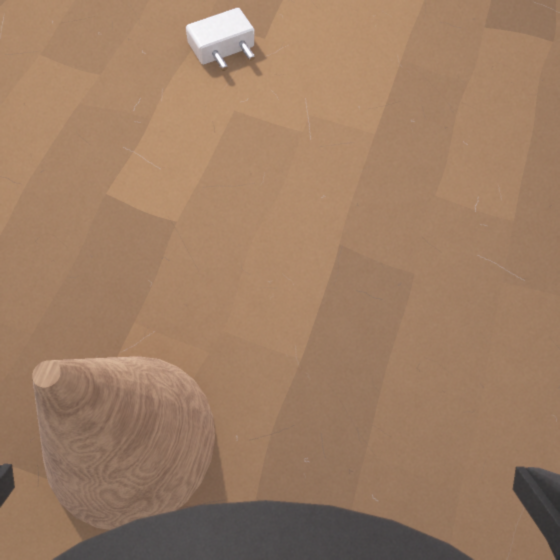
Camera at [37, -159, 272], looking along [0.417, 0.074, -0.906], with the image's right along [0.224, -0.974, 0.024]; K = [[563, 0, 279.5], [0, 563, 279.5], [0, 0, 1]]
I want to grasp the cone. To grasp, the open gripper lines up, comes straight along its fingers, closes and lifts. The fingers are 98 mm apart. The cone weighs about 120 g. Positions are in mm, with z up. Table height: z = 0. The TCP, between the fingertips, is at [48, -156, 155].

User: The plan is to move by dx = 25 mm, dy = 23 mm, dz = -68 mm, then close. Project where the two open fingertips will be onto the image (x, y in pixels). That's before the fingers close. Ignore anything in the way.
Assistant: [65, 401] and [365, 403]

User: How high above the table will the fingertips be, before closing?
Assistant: 88 mm

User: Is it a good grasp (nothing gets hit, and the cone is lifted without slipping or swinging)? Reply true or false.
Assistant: false
